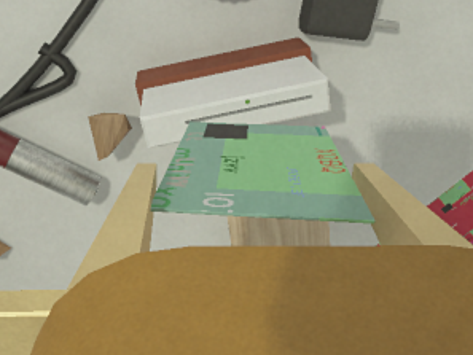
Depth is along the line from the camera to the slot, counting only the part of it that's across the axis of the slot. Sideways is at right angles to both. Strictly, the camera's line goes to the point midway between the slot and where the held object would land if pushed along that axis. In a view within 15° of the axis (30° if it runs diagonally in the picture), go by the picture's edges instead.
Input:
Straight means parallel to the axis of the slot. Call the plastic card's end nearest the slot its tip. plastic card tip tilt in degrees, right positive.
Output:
5

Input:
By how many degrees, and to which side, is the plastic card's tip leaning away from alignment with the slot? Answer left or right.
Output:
5 degrees, right

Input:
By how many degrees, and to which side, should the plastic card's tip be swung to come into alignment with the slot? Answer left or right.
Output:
5 degrees, left

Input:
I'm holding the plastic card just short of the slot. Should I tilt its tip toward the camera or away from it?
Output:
Toward the camera.

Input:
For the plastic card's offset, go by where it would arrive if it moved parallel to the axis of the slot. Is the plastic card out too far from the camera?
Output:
Yes

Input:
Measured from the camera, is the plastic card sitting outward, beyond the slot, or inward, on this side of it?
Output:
Outward

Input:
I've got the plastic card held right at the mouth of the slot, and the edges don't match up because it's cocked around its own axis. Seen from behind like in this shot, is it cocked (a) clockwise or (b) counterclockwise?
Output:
a

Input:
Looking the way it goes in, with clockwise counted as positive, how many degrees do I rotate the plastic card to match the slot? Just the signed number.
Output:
-12

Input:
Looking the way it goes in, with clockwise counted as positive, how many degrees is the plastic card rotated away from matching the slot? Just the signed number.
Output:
+12
